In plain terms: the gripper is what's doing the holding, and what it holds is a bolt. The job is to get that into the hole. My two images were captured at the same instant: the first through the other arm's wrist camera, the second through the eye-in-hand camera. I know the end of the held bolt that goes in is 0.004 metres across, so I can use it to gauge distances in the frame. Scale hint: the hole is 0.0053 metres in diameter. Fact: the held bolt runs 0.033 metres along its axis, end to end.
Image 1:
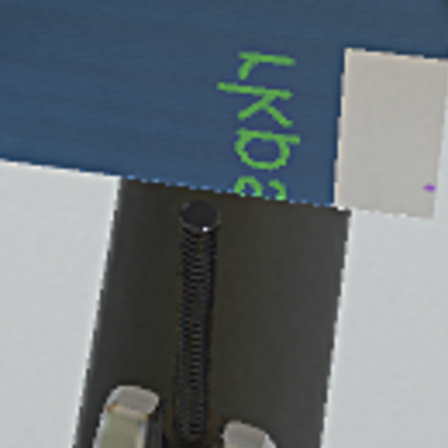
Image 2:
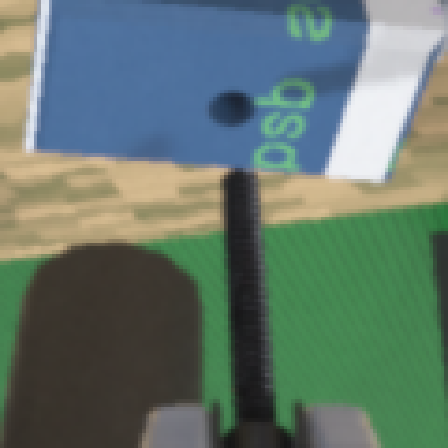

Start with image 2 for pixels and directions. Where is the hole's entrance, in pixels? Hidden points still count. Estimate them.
(231, 109)
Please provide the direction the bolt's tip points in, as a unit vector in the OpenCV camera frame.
[-0.02, -0.69, 0.72]
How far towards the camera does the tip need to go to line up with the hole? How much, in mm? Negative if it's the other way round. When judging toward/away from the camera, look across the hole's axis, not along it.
-1.6
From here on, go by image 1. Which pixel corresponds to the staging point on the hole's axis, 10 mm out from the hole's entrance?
(204, 187)
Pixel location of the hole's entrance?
(207, 106)
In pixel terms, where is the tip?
(199, 213)
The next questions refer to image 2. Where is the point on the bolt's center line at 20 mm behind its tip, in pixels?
(250, 343)
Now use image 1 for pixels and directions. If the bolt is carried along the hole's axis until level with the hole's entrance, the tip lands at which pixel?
(203, 117)
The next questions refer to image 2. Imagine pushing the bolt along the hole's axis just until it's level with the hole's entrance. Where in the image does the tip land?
(232, 98)
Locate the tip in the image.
(239, 179)
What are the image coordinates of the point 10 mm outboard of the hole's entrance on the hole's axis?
(237, 176)
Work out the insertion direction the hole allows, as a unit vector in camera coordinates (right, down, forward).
[-0.03, -0.68, 0.73]
